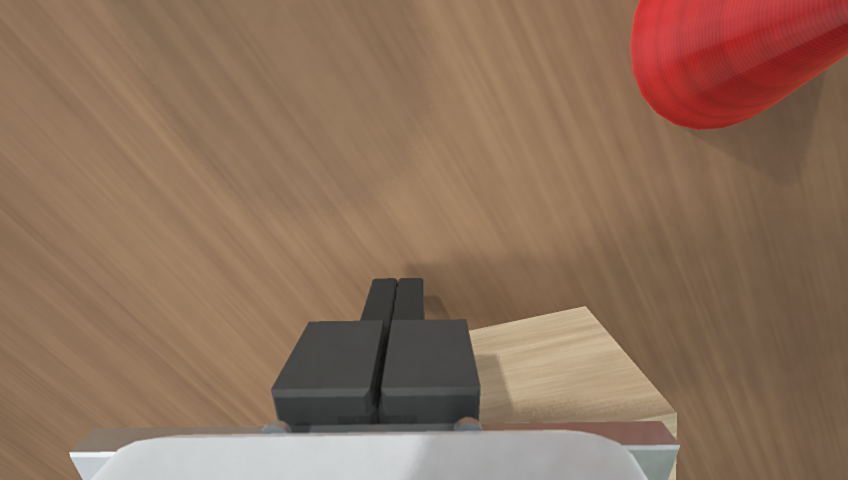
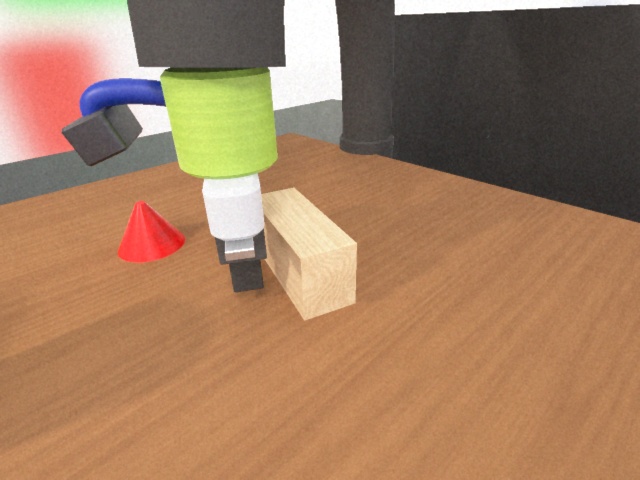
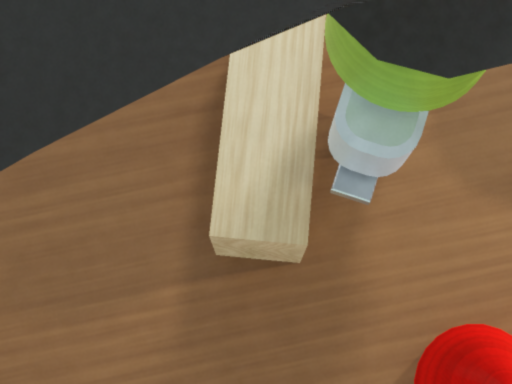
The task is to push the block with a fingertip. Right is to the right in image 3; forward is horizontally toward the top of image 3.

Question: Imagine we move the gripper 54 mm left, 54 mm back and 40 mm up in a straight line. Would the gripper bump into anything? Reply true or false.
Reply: true
